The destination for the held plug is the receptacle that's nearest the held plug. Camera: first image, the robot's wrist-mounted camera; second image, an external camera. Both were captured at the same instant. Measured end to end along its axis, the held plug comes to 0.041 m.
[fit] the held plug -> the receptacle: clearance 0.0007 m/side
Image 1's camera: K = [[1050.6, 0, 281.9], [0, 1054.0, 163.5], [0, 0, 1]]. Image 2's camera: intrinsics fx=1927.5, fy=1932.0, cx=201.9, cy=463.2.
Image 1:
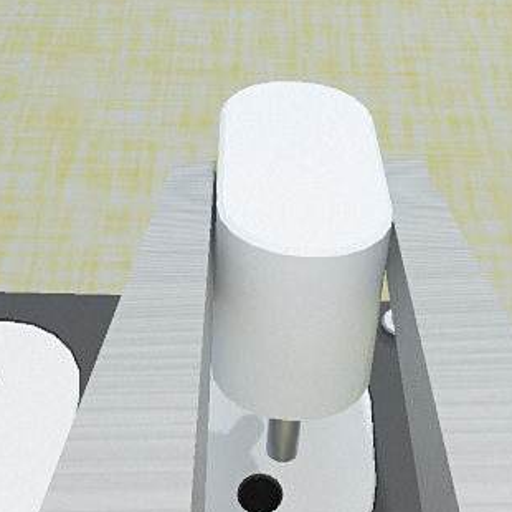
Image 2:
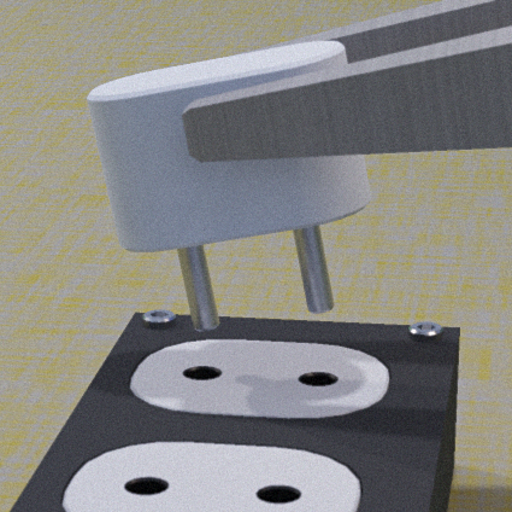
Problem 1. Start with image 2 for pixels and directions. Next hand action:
Swing the held plug's top 11 degrees to the right and 4 degrees nearer to the camera, pivoting on its lower end. Shift the held plug 1 mm to the left and 2 mm nearer to the camera. Then push it straight in.
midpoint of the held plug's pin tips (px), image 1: (279, 402)
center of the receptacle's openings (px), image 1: (261, 435)
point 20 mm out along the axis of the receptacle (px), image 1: (263, 351)
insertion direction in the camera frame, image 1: [-0.03, 0.74, 0.67]
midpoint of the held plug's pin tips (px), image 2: (264, 319)
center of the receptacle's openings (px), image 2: (260, 376)
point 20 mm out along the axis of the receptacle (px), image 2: (259, 257)
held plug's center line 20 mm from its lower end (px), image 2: (240, 199)
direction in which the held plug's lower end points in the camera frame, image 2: [0.20, 0.92, 0.33]
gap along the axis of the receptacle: 9 mm
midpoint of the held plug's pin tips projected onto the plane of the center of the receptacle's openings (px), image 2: (264, 370)
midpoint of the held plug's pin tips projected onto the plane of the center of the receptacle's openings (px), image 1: (278, 438)
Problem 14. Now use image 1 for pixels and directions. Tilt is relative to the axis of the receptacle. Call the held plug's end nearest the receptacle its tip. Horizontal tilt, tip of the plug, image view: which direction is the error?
Left
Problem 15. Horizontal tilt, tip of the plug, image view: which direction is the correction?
Right
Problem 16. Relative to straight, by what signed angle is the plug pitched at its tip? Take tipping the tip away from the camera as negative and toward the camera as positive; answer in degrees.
+11°
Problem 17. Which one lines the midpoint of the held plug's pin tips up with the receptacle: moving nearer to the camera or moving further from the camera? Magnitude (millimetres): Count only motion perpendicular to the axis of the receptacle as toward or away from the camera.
0 mm
